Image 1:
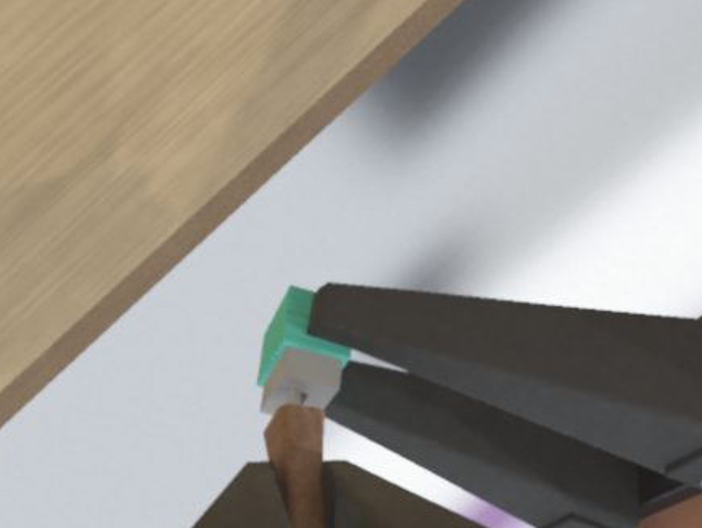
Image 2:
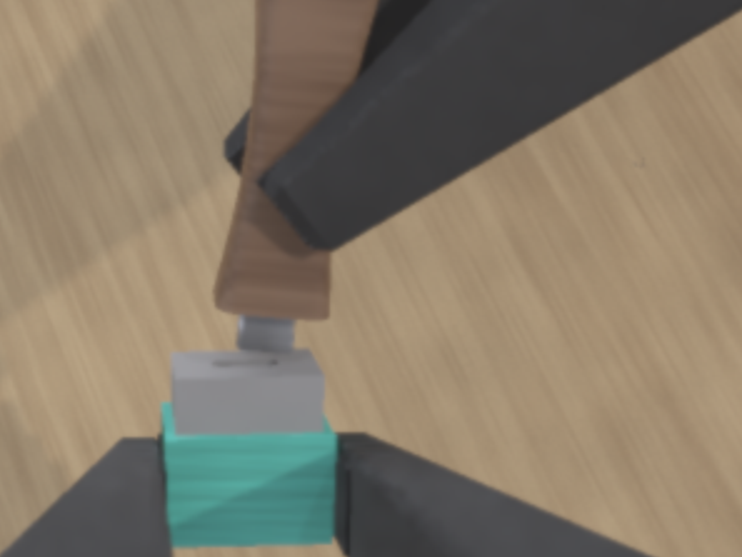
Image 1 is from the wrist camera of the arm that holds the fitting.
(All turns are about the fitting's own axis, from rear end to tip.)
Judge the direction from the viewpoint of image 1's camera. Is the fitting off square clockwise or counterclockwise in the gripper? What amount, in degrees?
15 deg clockwise
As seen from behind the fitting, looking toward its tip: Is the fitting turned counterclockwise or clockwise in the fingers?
Clockwise
